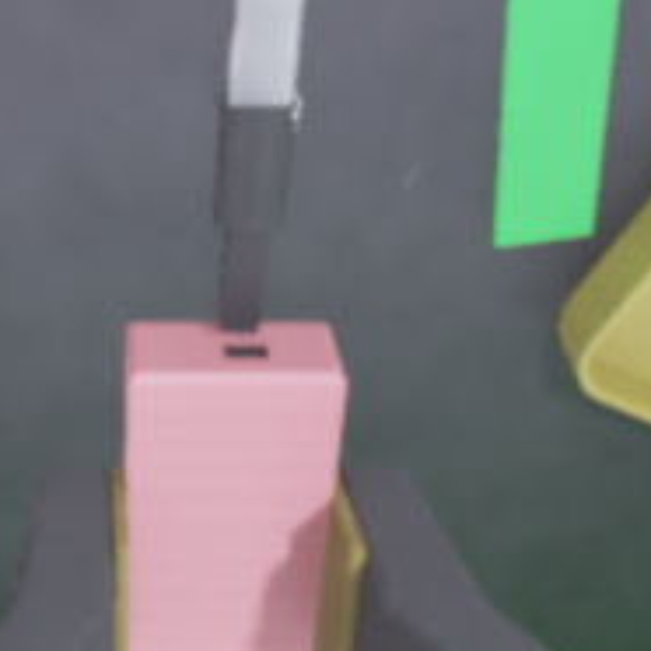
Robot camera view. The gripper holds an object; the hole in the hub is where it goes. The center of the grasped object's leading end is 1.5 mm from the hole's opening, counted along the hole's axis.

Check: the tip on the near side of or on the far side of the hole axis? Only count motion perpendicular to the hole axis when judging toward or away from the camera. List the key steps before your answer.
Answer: Tip at (238, 326), hole at (245, 352)
Gap along the axis ≈ 1.5 mm
Pushed straight in, it lands at (237, 339)
Its miss has a component of 12.1 px to the far side
Scale that way ≈ 4.4 px/mm
Offset = 12.1 / 4.4 = 2.7 mm
Answer: Far side
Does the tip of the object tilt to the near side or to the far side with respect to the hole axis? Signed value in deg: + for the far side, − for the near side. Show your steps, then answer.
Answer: If it were straight, the object would be seen about 64° from end-on
It's seen about 55° from end-on
Its tail end leans 64 - 55 = 9° to the near side, so its tip points to the far side
Answer: +9
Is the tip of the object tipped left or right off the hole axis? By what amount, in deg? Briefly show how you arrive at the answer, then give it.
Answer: Tip at (238, 326)
30 mm back along its center line: (264, 50)
If it were straight, that would be at (258, 31)
The difference has a component of 7.2 px right
At about 11.09 px/mm, that's 7.2 / 11.09 = 0.6 mm
Its tail end leans asin(0.6 / 30) = 1° that way, so its tip points left
Answer: Left, 1°
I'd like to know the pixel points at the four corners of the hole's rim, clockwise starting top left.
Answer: (221, 345), (267, 345), (270, 358), (224, 358)
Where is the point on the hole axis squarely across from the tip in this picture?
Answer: (246, 339)
